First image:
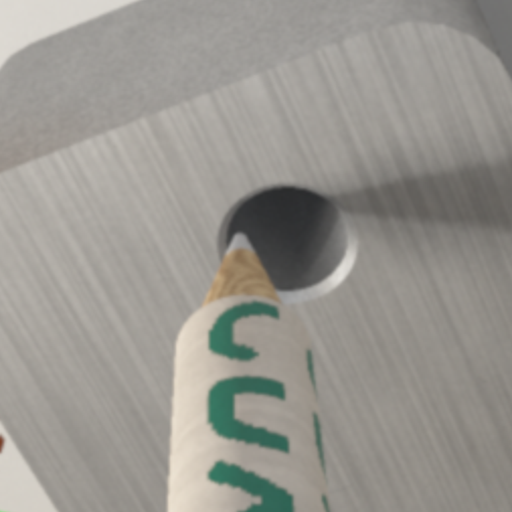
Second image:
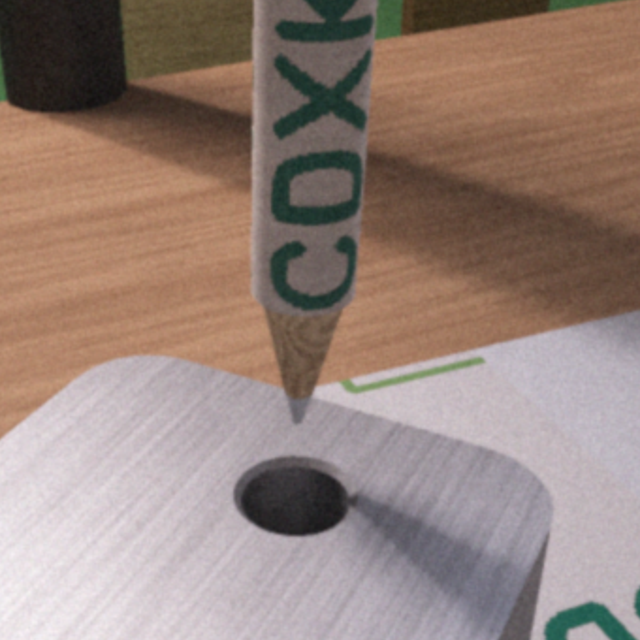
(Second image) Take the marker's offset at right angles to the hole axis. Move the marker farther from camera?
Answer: No
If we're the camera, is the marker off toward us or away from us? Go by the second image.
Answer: away from us
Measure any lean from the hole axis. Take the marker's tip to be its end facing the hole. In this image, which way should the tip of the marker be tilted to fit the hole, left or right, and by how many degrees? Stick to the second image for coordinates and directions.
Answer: Right, 1.6 degrees
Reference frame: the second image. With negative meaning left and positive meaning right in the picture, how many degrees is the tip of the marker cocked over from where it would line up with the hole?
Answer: -1.6°
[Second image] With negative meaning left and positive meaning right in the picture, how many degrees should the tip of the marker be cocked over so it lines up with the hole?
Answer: 1.6°
